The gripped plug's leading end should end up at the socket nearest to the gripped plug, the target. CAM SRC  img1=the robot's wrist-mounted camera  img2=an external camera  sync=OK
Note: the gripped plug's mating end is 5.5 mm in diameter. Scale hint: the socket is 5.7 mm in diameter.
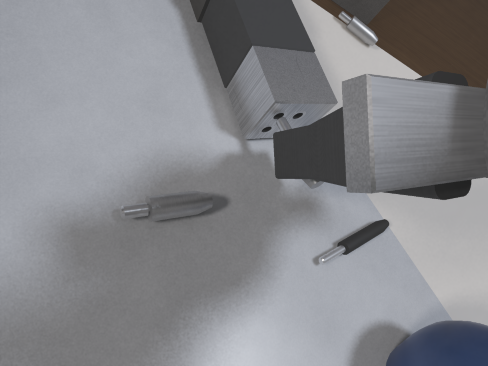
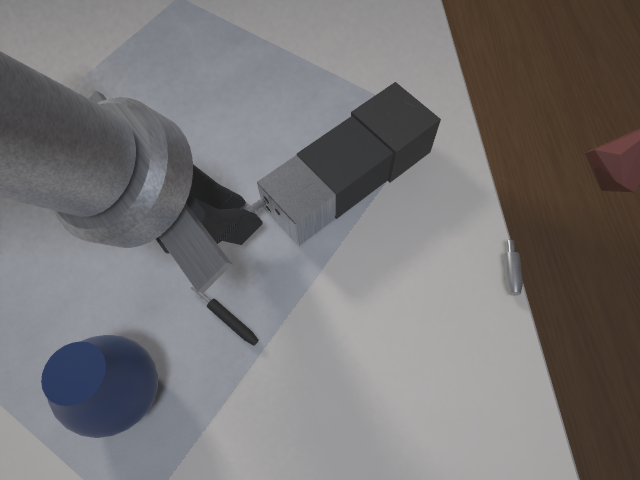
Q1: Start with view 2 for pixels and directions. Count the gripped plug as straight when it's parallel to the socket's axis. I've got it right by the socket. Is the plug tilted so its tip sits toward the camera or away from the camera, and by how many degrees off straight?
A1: Tip away from the camera, 8°
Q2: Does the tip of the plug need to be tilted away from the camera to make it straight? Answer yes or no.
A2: no
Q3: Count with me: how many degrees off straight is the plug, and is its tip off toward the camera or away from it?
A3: 8 degrees, away from the camera.
